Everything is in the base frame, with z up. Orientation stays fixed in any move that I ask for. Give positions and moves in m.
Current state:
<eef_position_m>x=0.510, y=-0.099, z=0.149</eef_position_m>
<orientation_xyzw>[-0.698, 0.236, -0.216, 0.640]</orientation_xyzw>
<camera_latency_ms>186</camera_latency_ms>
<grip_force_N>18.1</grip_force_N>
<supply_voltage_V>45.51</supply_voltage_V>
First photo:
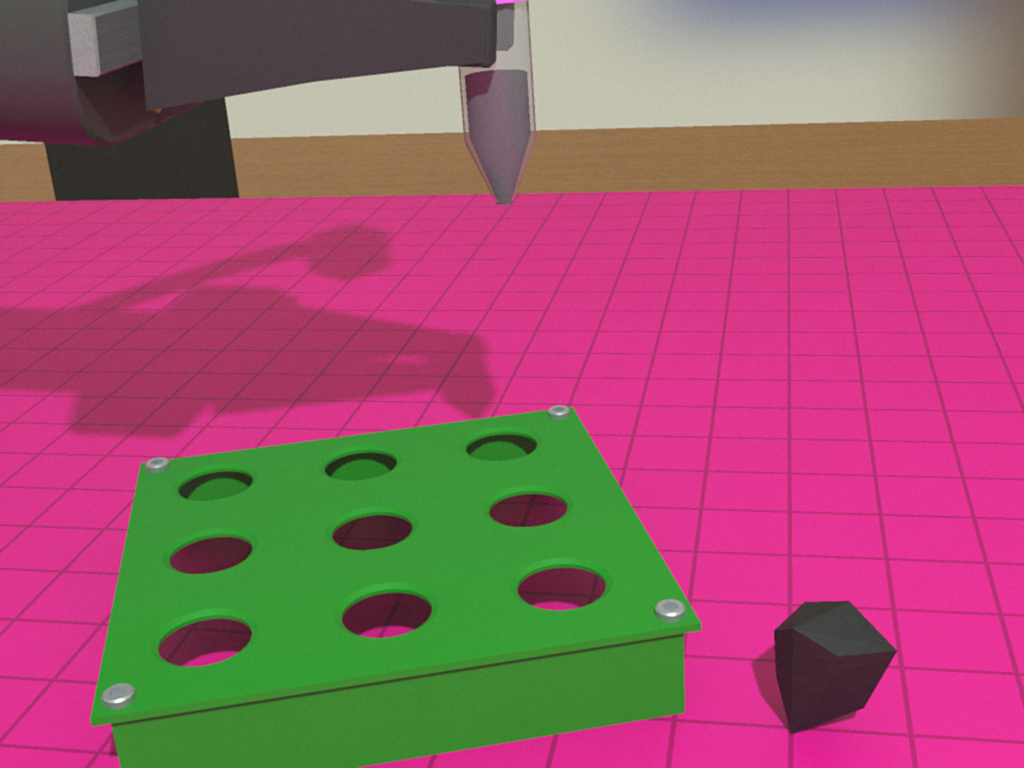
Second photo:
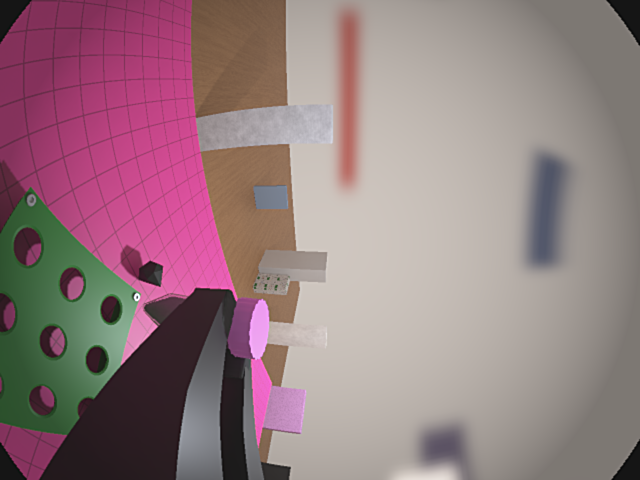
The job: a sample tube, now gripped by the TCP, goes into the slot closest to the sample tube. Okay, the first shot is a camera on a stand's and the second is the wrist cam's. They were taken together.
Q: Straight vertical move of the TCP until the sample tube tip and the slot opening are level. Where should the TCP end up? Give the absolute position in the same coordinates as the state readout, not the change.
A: x=0.510, y=-0.099, z=0.067

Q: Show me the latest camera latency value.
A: 186 ms
